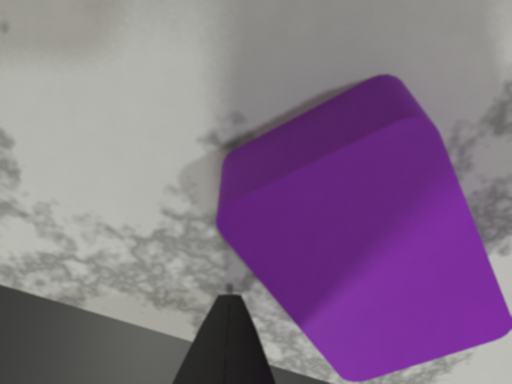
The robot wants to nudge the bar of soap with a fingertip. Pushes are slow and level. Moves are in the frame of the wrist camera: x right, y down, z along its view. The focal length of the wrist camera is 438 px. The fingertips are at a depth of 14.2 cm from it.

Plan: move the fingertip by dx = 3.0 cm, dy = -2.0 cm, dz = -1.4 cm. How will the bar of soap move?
It slides along with almost no turn.
